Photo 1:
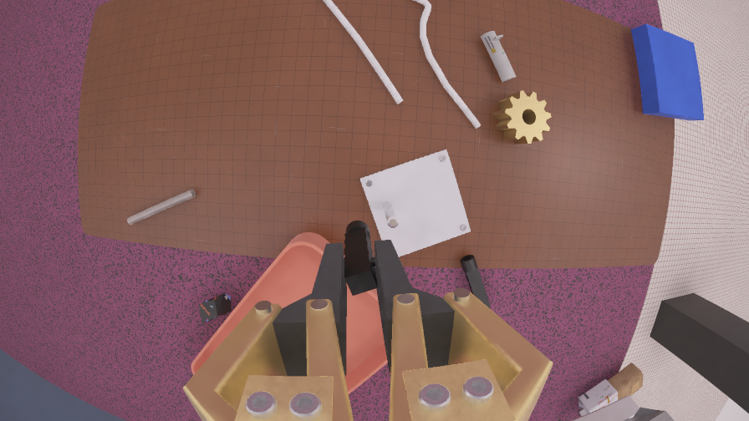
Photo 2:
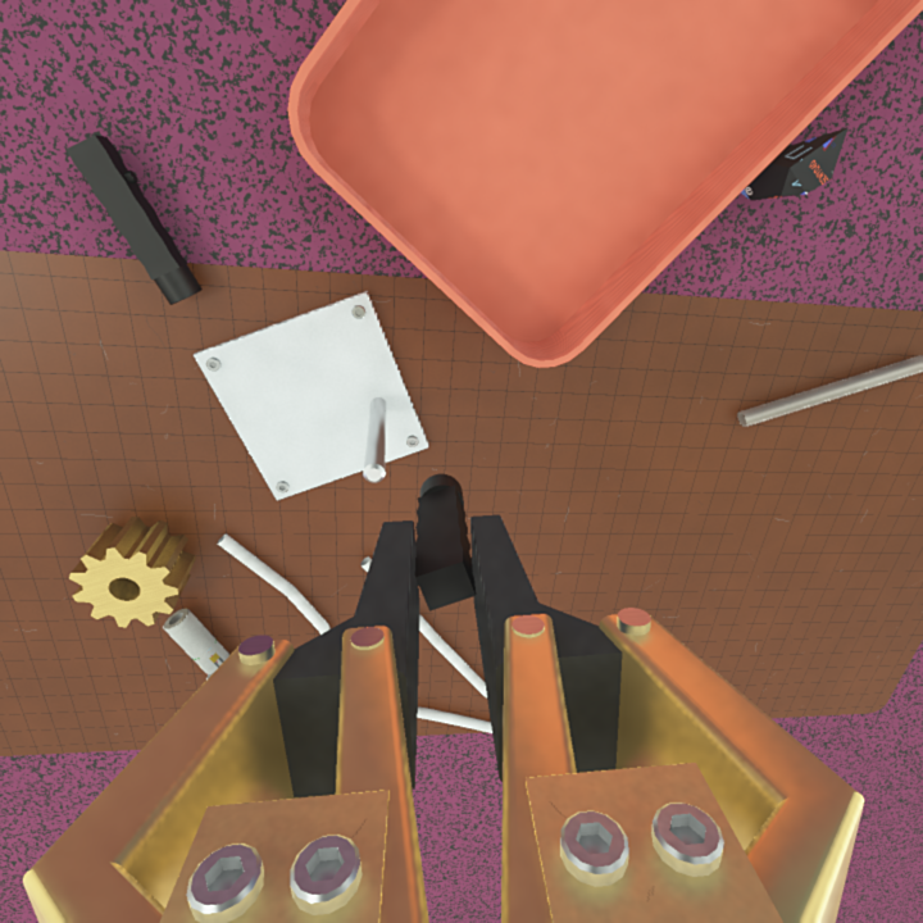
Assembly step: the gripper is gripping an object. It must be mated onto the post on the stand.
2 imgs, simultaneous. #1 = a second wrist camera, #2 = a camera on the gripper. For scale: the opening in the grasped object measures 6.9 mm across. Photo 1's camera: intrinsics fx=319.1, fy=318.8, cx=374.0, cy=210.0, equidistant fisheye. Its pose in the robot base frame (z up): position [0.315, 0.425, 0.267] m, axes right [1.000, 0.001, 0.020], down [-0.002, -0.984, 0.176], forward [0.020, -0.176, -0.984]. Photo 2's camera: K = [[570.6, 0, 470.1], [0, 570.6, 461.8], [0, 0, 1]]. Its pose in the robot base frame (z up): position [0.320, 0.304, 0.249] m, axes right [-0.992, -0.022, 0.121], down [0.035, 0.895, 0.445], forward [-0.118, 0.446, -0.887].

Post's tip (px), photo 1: (393, 222)
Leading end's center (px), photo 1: (357, 231)
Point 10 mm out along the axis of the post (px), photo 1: (394, 226)
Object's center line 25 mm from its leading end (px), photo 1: (359, 252)
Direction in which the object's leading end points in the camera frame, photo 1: [-0.08, -0.31, 0.95]
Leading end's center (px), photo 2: (441, 493)
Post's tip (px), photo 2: (374, 475)
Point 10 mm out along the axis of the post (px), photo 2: (373, 490)
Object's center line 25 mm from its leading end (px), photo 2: (443, 530)
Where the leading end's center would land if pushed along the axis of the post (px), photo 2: (437, 469)
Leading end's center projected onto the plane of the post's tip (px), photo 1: (358, 224)
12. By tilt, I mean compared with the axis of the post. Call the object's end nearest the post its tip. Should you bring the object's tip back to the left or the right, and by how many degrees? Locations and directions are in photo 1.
The right, 3°
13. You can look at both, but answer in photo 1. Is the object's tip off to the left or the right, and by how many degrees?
The left, 3°
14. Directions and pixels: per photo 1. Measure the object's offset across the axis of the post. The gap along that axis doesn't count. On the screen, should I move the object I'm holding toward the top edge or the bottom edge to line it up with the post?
top
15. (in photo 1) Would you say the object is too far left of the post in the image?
Yes
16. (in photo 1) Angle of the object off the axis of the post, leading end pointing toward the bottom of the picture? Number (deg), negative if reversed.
-8
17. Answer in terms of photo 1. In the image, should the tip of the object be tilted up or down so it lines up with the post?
down
